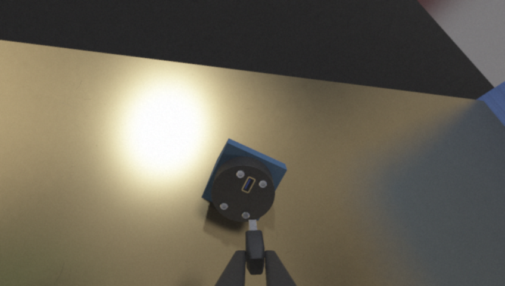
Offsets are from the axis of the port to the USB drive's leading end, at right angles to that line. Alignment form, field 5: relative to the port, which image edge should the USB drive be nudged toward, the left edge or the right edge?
Left edge

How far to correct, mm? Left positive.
2 mm

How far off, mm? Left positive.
-2 mm

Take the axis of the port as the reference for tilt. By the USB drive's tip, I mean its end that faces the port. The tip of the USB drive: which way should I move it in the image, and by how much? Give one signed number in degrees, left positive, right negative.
-3°

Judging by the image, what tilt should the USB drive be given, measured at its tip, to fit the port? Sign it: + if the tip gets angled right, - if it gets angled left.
3°

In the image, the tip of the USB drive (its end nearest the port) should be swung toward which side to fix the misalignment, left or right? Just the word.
right

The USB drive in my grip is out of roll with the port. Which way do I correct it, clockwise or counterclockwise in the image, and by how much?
Clockwise, by 26°.
